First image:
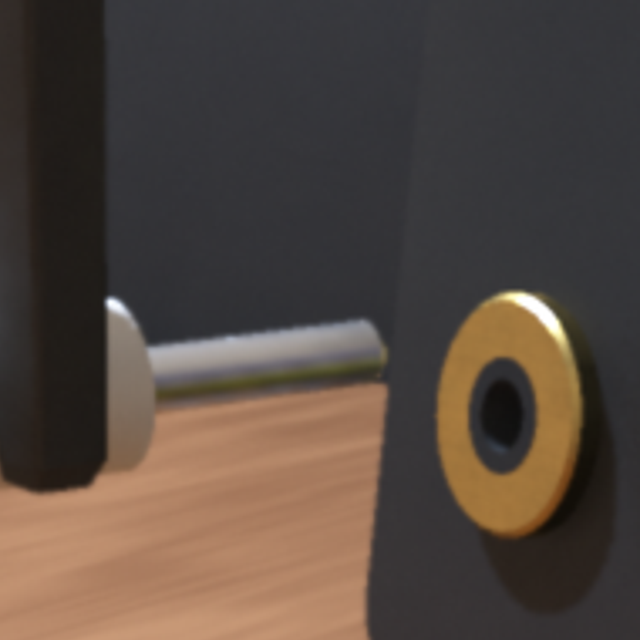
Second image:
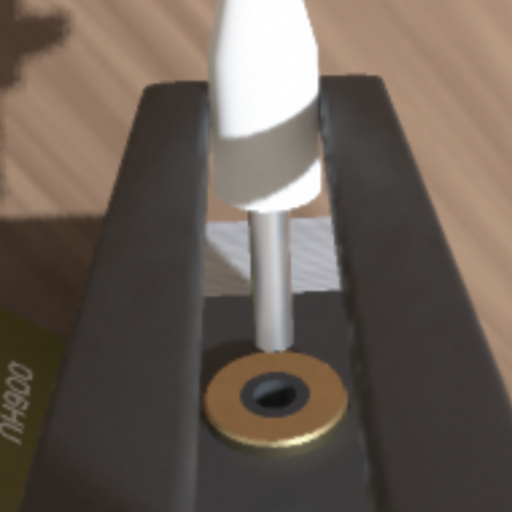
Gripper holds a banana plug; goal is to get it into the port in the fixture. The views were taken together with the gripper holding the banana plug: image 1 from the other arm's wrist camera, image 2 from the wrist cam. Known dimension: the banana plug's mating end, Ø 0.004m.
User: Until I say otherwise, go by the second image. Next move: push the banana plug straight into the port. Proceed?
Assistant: Not yet. Swing the banana plug's back end 8° to the near side, pivoting on its tip. Move the banana plug 3.8 mm to the far side. Then slide it straight in.
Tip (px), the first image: (373, 351)
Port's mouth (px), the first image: (502, 415)
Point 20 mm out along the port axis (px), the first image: (232, 410)
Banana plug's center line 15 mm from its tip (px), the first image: (159, 379)
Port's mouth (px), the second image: (275, 394)
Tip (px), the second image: (274, 345)
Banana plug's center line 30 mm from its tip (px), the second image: (262, 71)
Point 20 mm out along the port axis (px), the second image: (266, 246)
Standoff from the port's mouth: 10.1 mm
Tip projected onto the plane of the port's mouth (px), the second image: (278, 418)
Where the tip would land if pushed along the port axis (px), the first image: (506, 355)

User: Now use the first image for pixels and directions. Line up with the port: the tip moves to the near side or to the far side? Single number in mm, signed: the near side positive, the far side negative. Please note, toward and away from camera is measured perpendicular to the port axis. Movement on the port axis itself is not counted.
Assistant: -0.3
